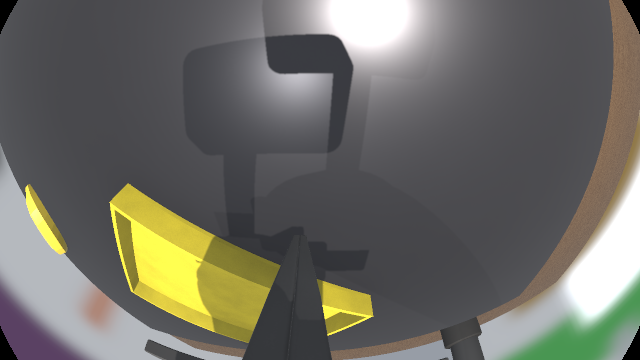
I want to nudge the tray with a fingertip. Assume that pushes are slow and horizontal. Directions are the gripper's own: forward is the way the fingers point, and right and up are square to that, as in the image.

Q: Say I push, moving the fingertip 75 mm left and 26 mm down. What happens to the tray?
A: It slides, and turns counterclockwise by about 10° (seen from above).
